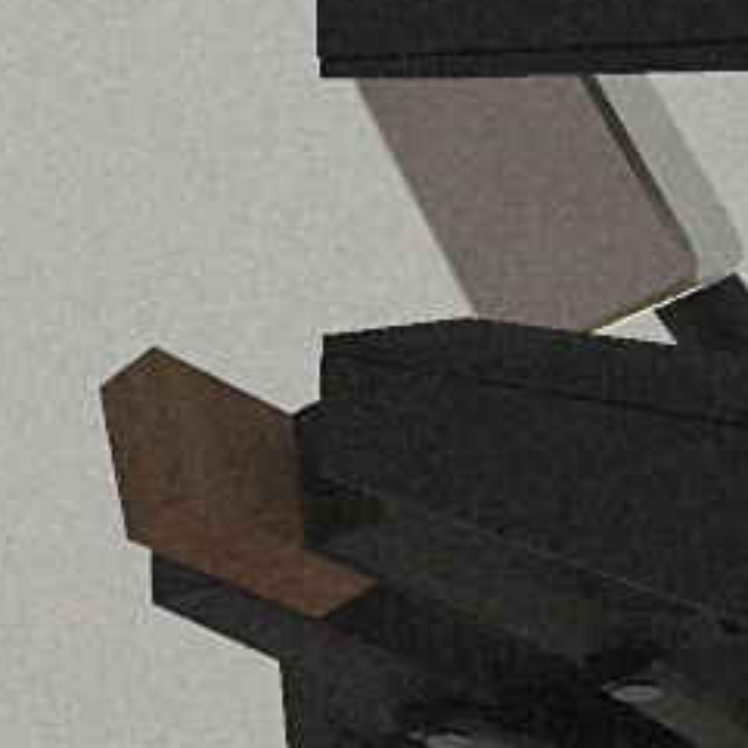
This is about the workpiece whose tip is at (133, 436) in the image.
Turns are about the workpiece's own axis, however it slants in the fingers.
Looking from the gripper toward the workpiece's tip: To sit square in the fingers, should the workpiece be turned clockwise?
No
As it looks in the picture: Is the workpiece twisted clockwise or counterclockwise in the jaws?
Counterclockwise
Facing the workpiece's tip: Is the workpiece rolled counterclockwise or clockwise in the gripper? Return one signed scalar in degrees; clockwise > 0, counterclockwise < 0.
-11
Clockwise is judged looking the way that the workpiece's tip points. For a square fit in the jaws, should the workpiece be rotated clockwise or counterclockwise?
Counterclockwise
